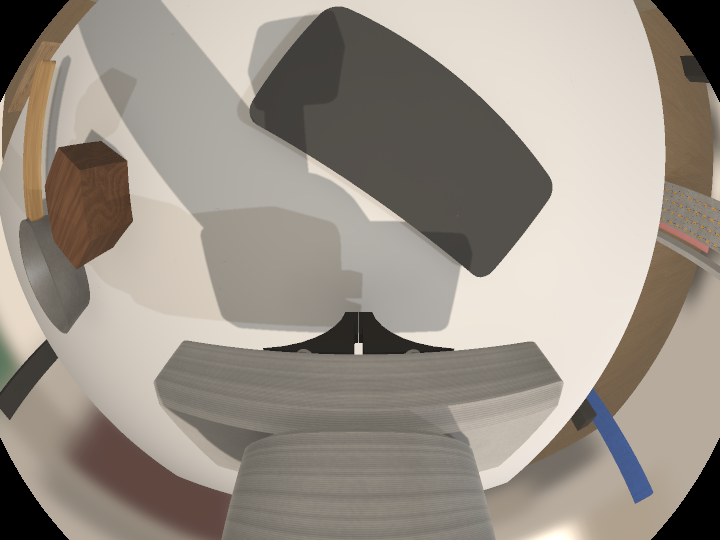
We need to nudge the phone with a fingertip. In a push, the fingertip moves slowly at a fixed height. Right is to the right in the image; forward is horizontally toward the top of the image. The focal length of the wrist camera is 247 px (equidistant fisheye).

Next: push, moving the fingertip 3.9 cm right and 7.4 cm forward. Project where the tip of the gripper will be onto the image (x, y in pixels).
(448, 169)

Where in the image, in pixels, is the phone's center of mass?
(421, 138)

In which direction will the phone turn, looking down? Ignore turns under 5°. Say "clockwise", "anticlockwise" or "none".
anticlockwise

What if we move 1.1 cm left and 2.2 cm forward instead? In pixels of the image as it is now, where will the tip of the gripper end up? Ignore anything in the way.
(334, 279)
